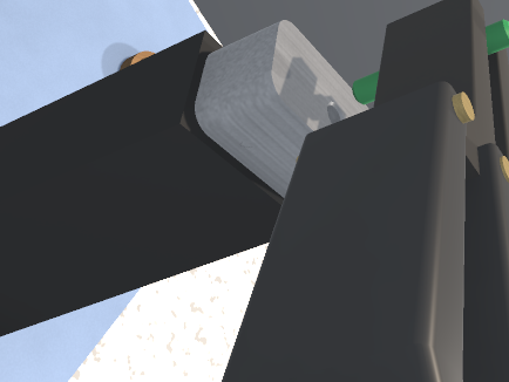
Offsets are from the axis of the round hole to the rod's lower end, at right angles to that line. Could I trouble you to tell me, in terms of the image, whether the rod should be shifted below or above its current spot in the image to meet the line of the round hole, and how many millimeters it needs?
Below, 3.2 mm

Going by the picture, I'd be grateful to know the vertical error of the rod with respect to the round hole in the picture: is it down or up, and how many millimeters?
Up, 3.2 mm

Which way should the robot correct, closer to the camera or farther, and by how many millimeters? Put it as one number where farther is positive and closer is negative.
+2.2 mm

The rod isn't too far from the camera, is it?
No, it isn't.

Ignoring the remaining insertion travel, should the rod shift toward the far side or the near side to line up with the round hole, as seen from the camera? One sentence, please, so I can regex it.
It should shift toward the far side.
